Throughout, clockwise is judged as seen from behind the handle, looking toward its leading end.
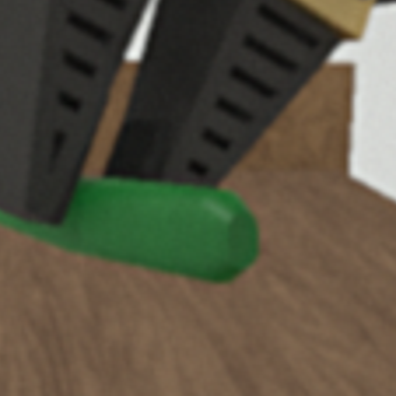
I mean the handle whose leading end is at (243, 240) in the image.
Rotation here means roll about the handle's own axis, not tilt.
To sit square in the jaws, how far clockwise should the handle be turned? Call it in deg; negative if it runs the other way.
-27
